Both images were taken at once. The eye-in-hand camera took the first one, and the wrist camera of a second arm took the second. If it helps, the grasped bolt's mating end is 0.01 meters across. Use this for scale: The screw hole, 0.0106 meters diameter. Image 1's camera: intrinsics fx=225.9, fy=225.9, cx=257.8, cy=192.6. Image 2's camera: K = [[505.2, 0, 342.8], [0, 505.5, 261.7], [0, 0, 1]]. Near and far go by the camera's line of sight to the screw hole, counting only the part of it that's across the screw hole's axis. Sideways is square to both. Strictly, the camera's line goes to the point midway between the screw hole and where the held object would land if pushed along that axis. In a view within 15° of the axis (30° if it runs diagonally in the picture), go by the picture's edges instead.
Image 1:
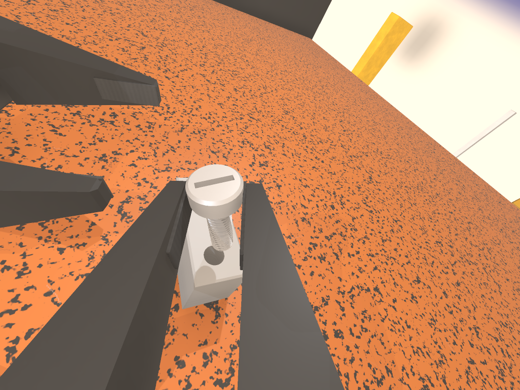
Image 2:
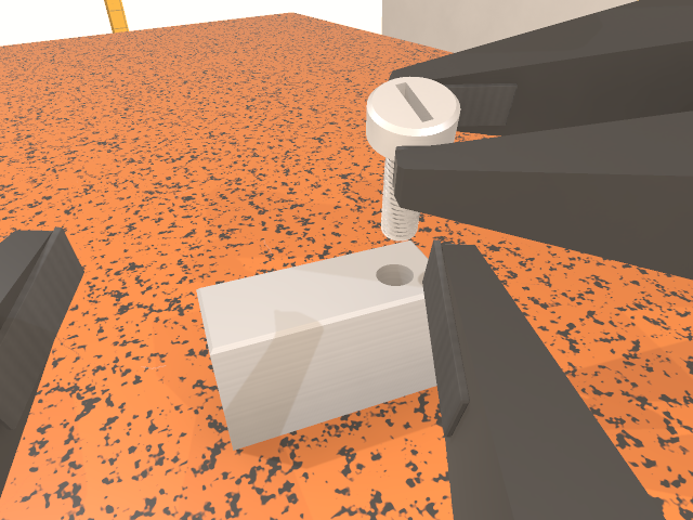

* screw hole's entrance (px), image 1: (214, 255)
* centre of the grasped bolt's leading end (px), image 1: (222, 241)
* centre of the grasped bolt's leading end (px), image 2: (398, 227)
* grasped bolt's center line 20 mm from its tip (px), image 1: (219, 216)
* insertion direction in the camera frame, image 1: [-0.39, 0.62, 0.68]
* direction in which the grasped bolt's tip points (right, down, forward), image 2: [0.01, 0.59, 0.81]
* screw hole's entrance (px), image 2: (394, 274)
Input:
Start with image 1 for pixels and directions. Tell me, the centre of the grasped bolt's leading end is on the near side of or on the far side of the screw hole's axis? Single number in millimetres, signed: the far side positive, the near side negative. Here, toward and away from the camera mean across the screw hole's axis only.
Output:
-1
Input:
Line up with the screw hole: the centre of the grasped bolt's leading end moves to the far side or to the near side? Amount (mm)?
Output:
1 mm to the far side
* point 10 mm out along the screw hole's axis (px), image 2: (395, 244)
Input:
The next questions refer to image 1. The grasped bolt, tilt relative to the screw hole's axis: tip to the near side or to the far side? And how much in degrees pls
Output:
8.2 degrees to the far side
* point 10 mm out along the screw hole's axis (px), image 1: (219, 245)
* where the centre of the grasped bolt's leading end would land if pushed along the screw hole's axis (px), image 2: (397, 274)
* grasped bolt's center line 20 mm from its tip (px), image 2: (405, 172)
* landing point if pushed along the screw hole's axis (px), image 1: (213, 256)
